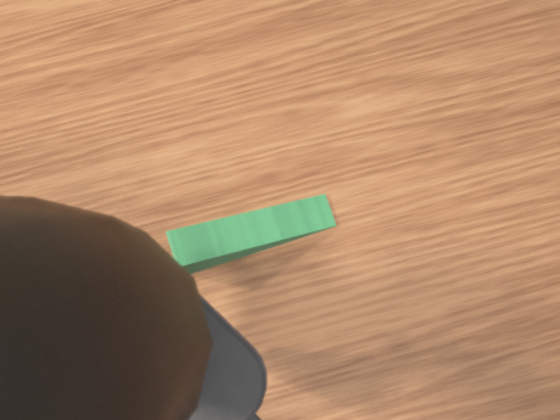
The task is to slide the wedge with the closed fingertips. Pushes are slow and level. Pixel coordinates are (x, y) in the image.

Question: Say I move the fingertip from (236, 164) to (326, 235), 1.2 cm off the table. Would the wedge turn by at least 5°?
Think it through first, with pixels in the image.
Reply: In the image, it goes mostly right.
The center of mass is at (233, 238).
The push's line passes above the center of mass.
Pushing right, above the center of mass, turns it clockwise.
Answer: Yes.
